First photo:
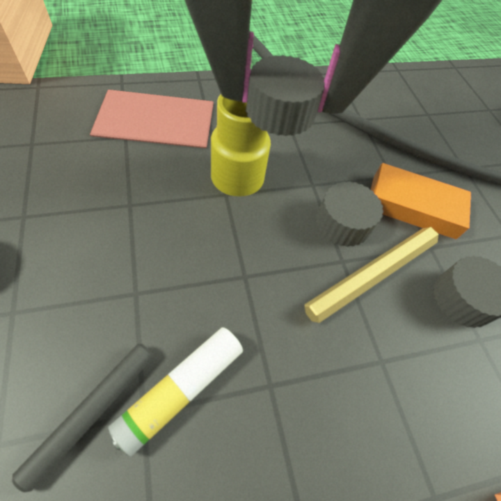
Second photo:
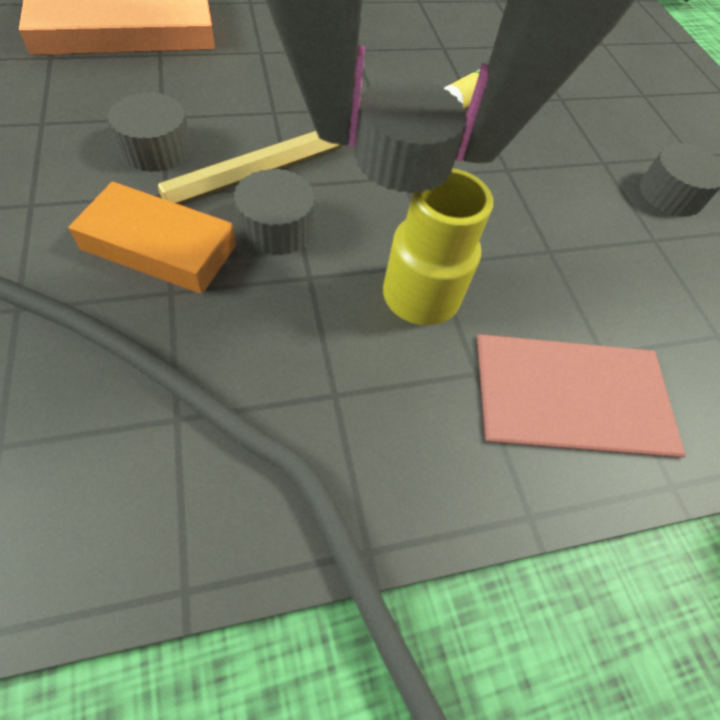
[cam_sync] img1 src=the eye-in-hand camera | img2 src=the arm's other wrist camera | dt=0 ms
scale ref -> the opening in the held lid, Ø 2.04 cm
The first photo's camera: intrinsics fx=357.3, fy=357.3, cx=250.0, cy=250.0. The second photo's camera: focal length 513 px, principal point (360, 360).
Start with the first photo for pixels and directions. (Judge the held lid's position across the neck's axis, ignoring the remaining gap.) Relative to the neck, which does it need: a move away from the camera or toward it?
away
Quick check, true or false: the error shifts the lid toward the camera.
True
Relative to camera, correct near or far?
Far
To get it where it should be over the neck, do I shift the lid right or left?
left
